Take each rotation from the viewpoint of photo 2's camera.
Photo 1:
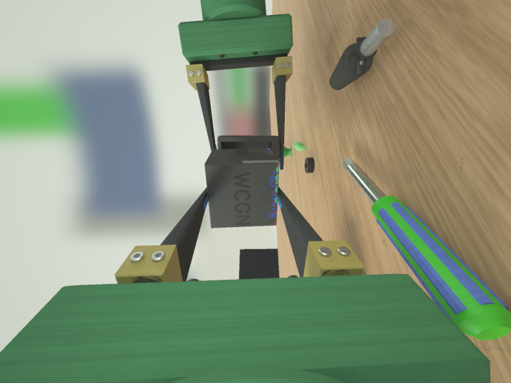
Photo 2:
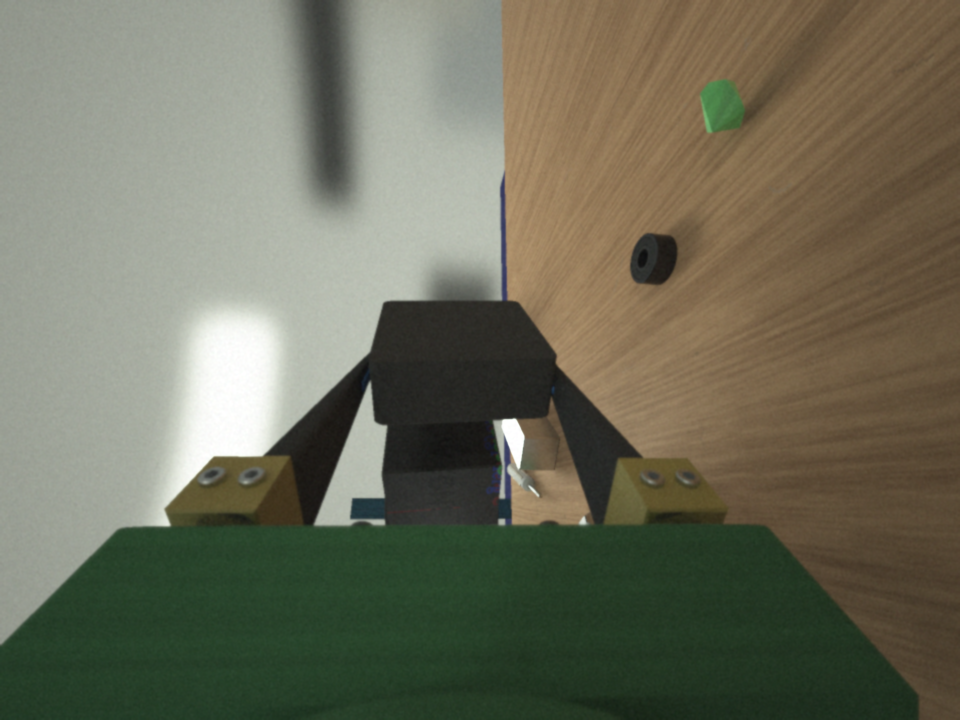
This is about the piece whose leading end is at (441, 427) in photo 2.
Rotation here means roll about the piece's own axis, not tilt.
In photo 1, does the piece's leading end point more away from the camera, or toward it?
away
